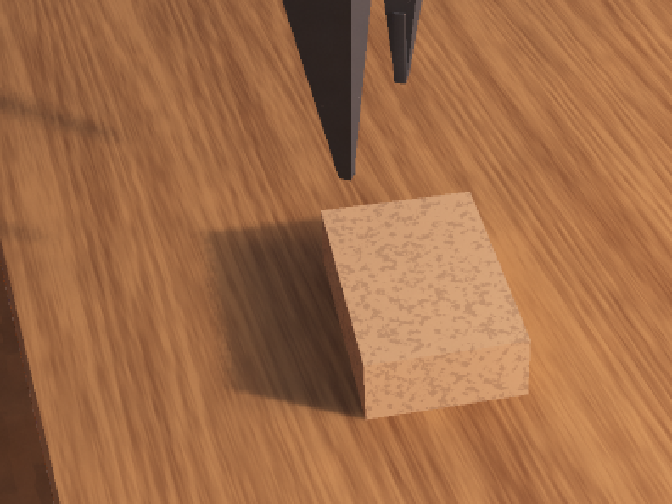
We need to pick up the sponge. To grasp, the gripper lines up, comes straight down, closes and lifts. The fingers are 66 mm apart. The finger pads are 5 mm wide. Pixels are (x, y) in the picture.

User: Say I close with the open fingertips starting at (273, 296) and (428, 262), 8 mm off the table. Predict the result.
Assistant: A finger hits the sponge on the way in.
